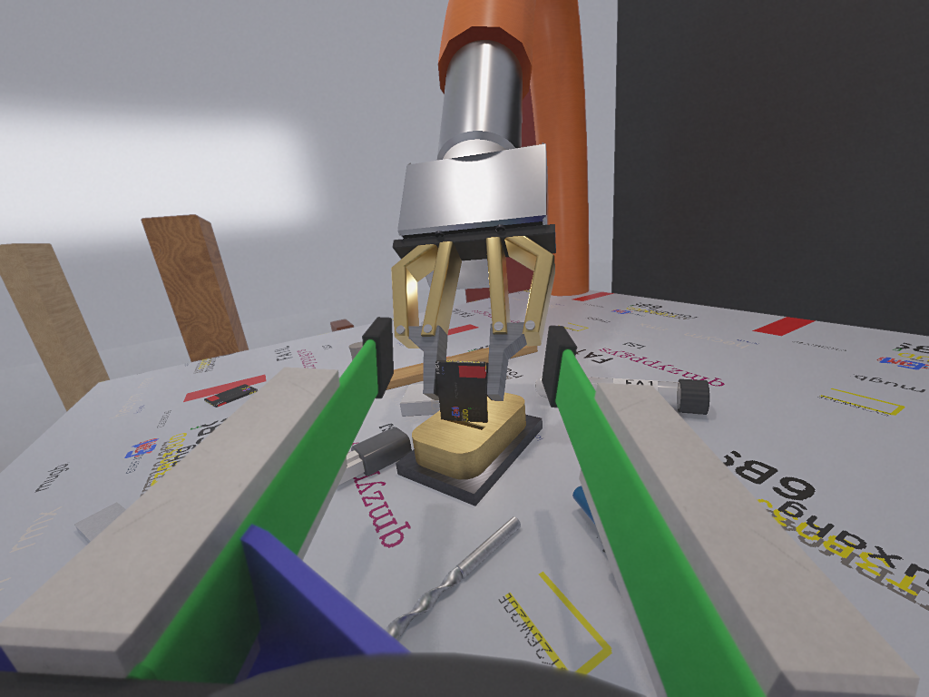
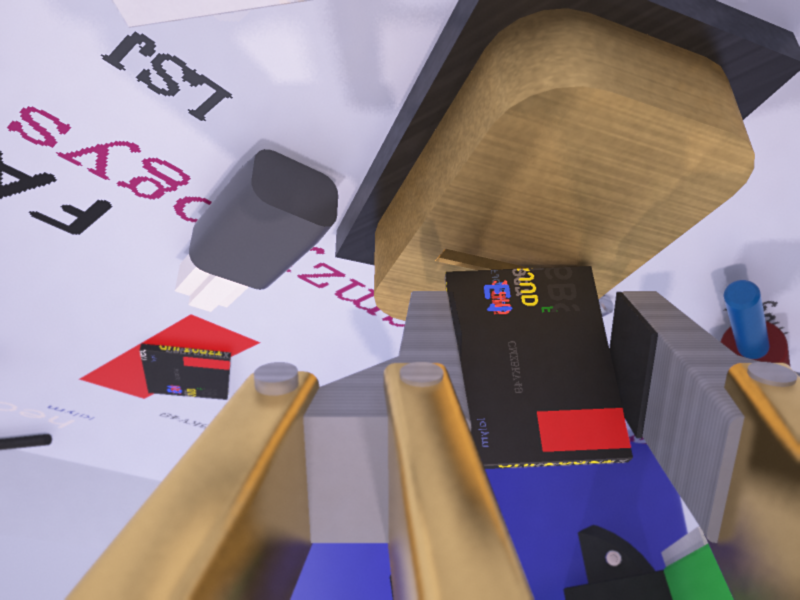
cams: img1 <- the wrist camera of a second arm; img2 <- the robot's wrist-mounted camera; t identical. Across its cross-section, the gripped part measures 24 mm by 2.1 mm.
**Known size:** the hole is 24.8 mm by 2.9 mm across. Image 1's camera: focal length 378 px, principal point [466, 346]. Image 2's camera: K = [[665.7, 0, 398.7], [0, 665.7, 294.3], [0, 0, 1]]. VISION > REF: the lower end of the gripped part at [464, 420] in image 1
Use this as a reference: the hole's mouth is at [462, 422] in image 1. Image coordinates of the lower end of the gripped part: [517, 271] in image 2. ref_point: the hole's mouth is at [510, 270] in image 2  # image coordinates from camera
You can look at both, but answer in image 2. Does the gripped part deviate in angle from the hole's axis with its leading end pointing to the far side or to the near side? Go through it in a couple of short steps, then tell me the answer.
Leading end at [517, 271]
30 mm back along its center line: [545, 450]
If it were straight, that would be at [536, 449]
The difference has a component of 2.0 px to the far side
At about 2.09 px/mm, that's 2.0 / 2.09 = 1.0 mm
Its tail end leans asin(1.0 / 30) = 2° that way, so its leading end points to the near side
=> near side

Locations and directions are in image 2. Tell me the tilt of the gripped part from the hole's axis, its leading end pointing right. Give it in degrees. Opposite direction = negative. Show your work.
Leading end at [517, 271]
30 mm back along its center line: [545, 450]
If it were straight, that would be at [536, 449]
The difference has a component of 8.7 px right
At about 7.14 px/mm, that's 8.7 / 7.14 = 1.2 mm
Its tail end leans asin(1.2 / 30) = 2° that way, so its leading end points left
=> -2

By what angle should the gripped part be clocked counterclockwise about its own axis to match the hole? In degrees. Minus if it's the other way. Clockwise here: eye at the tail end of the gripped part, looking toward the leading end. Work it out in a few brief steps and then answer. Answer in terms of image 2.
Across its leading end, its midline runs from [444, 274] to [589, 268]
Matched to the hole, that would run from [451, 259] to [578, 282]
So it's rolled about 21° counterclockwise
=> -21
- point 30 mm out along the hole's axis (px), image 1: [455, 367]
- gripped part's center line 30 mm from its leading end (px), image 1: [460, 365]
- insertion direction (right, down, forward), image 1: [0.10, 0.94, 0.32]
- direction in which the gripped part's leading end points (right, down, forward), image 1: [0.06, 0.94, 0.35]
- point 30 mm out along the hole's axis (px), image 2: [528, 446]
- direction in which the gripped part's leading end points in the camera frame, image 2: [-0.05, -0.87, 0.49]
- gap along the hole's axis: 0.7 mm
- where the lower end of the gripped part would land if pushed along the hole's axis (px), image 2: [516, 267]
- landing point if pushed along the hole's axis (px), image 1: [464, 421]

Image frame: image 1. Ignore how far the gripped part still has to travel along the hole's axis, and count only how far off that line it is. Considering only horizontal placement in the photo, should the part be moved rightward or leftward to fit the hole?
It should be moved leftward.
